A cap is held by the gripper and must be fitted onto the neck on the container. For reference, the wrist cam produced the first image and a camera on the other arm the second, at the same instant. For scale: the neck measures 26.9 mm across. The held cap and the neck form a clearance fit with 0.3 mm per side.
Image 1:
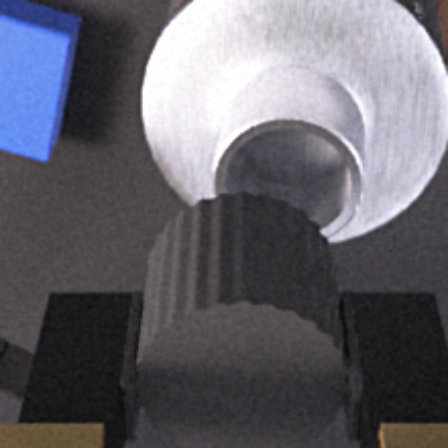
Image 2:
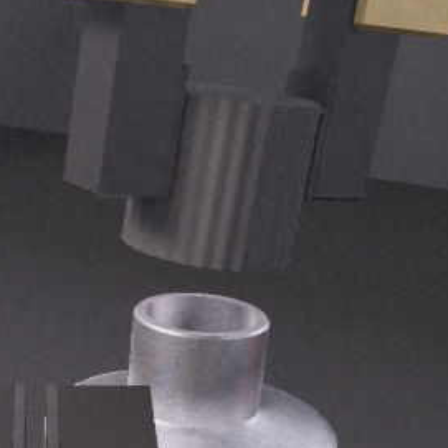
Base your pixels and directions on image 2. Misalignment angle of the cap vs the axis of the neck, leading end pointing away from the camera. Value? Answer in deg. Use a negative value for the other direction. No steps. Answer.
-3
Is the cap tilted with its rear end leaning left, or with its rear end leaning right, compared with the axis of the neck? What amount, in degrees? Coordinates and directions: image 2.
Right, 4 degrees
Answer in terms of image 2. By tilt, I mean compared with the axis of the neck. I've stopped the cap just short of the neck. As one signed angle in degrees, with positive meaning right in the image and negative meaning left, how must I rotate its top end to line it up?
-4°
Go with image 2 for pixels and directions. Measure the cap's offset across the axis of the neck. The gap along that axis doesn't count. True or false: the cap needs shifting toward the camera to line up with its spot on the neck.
False
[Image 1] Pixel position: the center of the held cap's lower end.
[241, 271]
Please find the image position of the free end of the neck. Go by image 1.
[287, 185]
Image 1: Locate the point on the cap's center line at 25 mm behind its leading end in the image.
[241, 371]
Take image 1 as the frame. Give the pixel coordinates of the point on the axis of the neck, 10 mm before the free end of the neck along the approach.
[284, 216]
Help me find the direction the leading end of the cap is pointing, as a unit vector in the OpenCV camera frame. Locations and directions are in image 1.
[0.00, -0.61, 0.80]
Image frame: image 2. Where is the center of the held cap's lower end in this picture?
[205, 248]
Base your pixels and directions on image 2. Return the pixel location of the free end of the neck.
[201, 313]
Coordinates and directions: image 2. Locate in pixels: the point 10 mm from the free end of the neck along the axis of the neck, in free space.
[206, 265]
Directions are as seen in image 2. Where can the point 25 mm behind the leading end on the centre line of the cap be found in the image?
[229, 111]
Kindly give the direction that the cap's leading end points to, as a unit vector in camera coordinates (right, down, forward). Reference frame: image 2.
[-0.12, 0.93, 0.35]
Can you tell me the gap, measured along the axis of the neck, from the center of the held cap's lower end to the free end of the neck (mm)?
16.0 mm
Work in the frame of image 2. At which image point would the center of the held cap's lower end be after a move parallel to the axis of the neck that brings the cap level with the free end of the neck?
[196, 329]
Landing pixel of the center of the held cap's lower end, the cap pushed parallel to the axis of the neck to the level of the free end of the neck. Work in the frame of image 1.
[249, 218]
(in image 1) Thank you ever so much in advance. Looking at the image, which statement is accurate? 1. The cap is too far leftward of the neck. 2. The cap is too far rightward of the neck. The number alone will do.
1
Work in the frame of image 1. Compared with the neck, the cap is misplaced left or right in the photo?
Left
